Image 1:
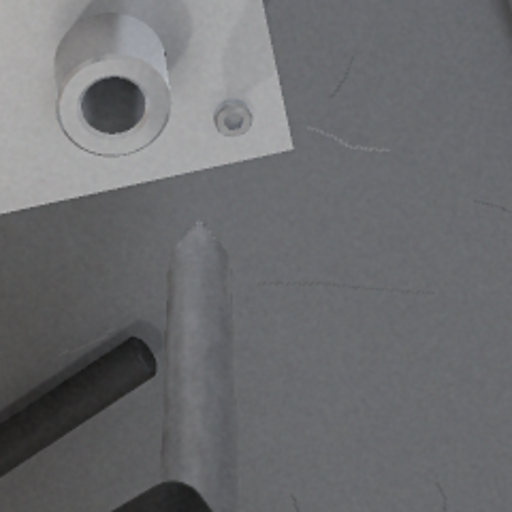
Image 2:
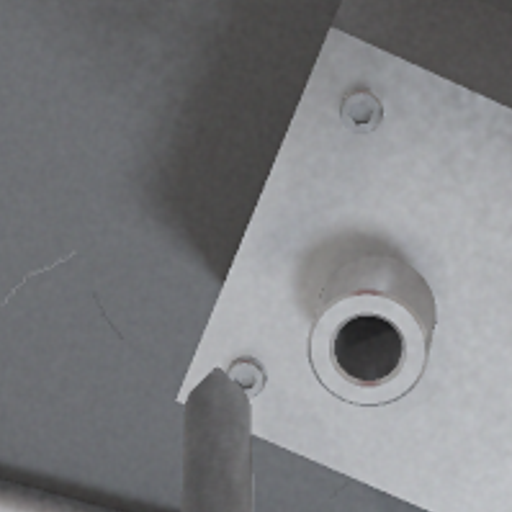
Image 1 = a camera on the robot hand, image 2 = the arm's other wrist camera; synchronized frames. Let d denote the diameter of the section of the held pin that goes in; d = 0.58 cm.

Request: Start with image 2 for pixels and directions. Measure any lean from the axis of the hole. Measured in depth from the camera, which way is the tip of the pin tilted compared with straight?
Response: Away from the camera
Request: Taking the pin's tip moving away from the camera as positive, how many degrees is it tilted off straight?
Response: 2°
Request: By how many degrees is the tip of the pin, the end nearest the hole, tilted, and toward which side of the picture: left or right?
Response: 8° to the left
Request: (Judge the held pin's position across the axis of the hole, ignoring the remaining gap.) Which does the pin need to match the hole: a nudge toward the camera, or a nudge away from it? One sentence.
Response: It needs a nudge toward the camera.
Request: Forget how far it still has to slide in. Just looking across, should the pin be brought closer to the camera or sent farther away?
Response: closer
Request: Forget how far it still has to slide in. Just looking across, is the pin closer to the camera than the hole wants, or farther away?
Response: farther away
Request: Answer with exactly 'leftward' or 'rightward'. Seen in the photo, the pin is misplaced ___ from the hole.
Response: leftward
